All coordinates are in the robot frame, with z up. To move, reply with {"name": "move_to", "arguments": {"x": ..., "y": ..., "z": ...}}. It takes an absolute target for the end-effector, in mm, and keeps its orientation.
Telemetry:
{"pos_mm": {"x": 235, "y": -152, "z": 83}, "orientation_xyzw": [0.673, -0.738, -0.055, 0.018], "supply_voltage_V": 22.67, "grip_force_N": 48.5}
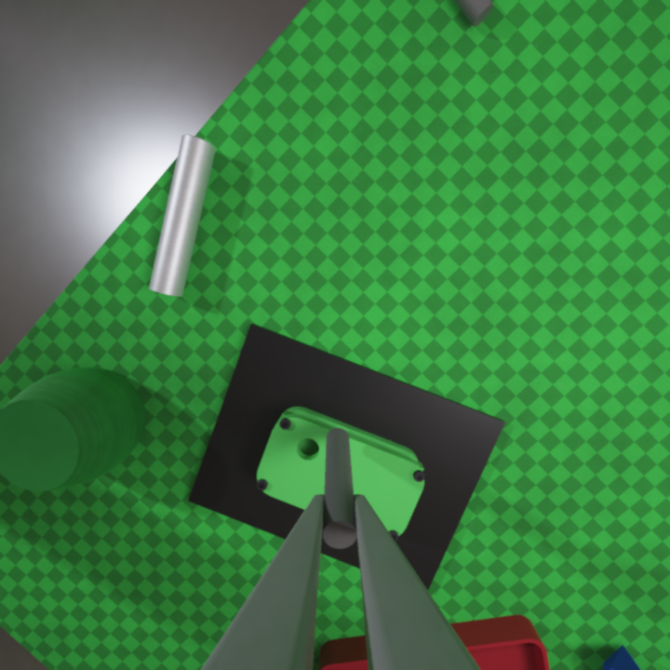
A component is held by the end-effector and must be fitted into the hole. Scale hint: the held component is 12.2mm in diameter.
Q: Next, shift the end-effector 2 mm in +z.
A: {"name": "move_to", "arguments": {"x": 235, "y": -152, "z": 85}}
